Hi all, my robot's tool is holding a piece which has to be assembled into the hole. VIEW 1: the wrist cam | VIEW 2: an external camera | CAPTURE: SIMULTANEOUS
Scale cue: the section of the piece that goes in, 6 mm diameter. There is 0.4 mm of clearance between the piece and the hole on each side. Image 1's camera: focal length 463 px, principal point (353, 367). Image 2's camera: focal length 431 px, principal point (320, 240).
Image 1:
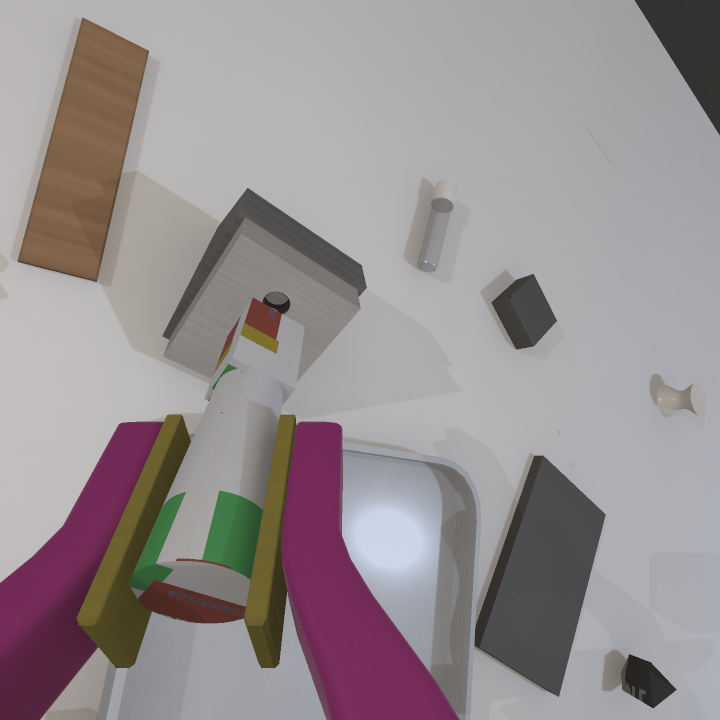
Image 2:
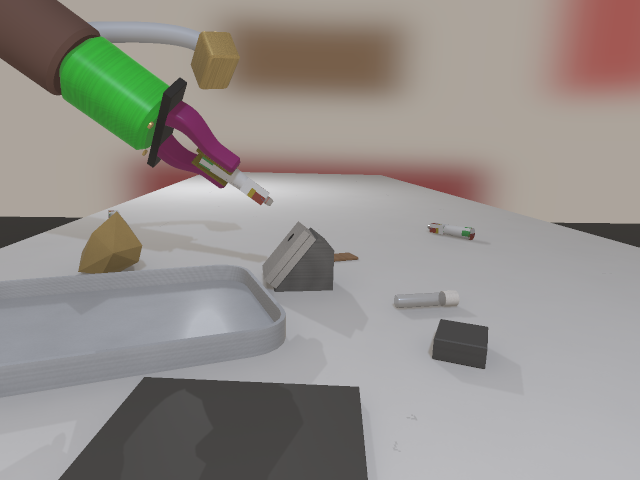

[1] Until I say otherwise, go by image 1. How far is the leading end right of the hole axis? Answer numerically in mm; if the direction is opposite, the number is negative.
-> -1.3

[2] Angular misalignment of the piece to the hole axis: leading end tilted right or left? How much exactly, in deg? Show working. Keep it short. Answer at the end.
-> Leading end at (270, 315)
50 mm back along its center line: (214, 527)
If it were straight, that would be at (249, 526)
The difference has a component of 34.6 px left
At about 8.07 px/mm, that's 34.6 / 8.07 = 4.3 mm
Its tail end leans asin(4.3 / 50) = 5° that way, so its leading end points right
=> right, 5°

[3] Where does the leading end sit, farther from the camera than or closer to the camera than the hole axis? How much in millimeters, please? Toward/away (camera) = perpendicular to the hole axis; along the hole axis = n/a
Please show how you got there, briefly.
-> Image 1: leading end at (270, 315), hole at (276, 303)
Image 2: leading end at (271, 203), hole at (290, 237)
Let g be the gap along the axis, d the offset away from image 1's camera, and s the offset to the right in image 1
s ≈ -1.3 mm
In image 1 it looks 2.7 mm out along the axis: 0.52 g + 0.86 d + 0.01 s = 2.7
In image 2 it looks 26.5 mm out along the axis: 0.98 g - 0.07 d - 0.19 s = 26.5
Solving: g = 25.9 mm, d = -12.5 mm
=> closer, 12.5 mm

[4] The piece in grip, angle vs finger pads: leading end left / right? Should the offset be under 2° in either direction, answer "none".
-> none

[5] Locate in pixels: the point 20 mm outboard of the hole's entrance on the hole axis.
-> (272, 347)

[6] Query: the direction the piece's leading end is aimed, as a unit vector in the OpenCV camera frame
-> [0.00, -0.62, 0.78]

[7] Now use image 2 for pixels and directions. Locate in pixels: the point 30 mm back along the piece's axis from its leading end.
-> (238, 179)

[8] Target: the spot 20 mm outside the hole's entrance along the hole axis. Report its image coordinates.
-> (269, 221)

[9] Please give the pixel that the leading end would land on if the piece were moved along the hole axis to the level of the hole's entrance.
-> (298, 224)

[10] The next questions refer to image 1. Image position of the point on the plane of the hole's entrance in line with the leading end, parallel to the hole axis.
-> (275, 261)

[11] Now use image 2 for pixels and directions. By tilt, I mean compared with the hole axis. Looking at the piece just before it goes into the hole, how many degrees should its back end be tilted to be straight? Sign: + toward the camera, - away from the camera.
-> +4°

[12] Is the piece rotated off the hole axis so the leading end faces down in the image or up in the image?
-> up

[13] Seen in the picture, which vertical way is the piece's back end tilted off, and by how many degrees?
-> Down, 2°
